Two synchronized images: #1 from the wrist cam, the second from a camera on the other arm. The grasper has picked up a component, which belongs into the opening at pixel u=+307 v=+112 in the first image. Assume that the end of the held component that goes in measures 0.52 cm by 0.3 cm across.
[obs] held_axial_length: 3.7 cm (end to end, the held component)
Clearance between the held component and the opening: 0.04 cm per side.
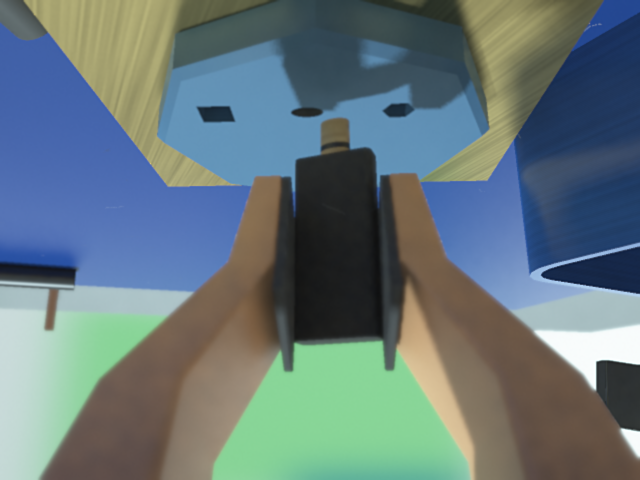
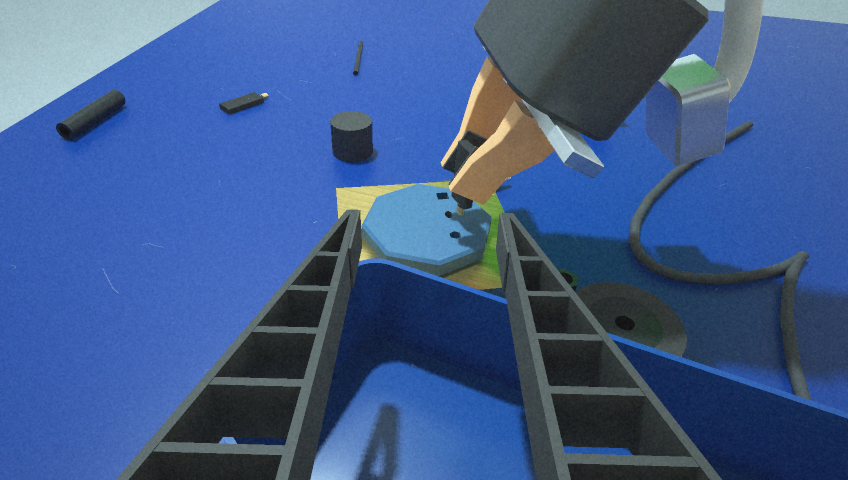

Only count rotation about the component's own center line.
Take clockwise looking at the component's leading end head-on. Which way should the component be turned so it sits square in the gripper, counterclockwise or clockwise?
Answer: counterclockwise
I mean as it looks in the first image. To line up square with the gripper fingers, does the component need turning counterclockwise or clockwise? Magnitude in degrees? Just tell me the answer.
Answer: clockwise, 19°
